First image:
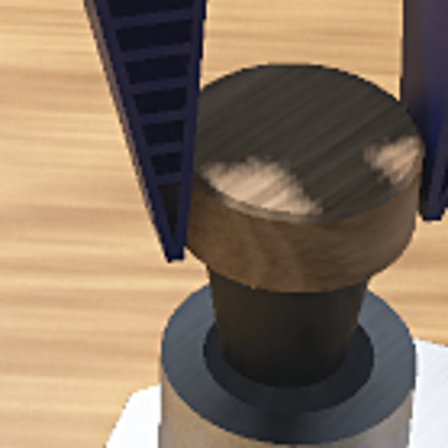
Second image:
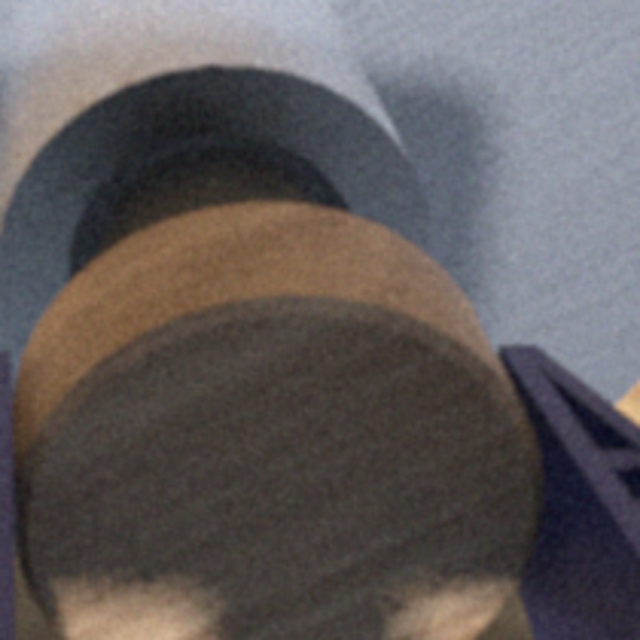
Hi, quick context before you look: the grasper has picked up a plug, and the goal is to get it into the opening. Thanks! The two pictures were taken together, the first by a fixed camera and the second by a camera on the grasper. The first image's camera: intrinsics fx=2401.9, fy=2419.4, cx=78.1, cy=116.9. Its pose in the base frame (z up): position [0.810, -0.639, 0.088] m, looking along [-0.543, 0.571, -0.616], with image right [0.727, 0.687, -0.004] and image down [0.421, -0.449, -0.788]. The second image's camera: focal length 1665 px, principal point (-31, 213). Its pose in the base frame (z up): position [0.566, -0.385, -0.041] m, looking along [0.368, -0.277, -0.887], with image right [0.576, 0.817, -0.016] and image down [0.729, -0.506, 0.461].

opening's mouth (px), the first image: (288, 352)
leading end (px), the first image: (283, 342)
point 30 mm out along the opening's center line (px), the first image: (298, 208)
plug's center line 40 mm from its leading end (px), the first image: (296, 147)
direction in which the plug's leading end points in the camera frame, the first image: [0.00, 0.79, 0.62]
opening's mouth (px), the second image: (212, 265)
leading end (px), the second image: (211, 246)
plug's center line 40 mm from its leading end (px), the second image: (273, 509)
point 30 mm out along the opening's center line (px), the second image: (256, 452)
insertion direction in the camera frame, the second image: [0.02, -0.46, 0.89]
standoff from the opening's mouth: 0.2 mm
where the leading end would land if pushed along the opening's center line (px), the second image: (211, 245)
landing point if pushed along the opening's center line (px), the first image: (283, 343)

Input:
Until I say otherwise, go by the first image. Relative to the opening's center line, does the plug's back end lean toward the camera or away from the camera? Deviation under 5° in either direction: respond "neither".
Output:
neither

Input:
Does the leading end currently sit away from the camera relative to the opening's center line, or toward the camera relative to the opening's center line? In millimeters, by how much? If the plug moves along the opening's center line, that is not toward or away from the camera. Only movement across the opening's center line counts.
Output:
away, 2.0 mm

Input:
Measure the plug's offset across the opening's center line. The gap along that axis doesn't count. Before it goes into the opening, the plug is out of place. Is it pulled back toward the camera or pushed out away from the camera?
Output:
Pushed out
